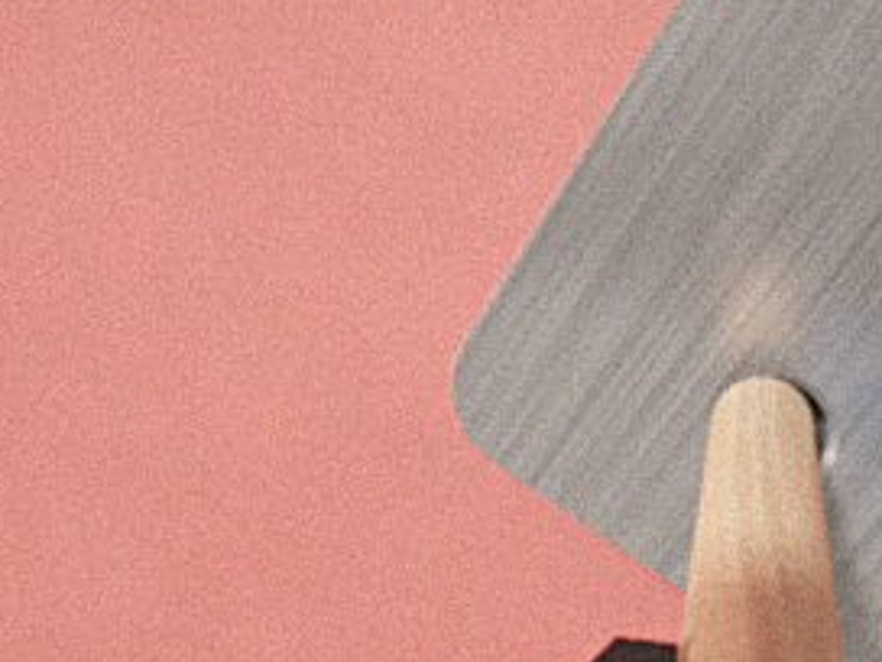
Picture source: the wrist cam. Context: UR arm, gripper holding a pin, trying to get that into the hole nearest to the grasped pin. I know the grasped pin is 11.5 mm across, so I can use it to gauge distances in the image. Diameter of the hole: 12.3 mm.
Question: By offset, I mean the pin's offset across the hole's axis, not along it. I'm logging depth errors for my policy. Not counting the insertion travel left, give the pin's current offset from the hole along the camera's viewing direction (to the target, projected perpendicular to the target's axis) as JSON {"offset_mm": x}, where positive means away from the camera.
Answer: {"offset_mm": -3.3}

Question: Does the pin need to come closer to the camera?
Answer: No.

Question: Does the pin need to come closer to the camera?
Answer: No.

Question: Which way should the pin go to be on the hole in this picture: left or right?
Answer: right

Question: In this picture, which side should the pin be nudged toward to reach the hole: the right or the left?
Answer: It should be nudged toward the right.
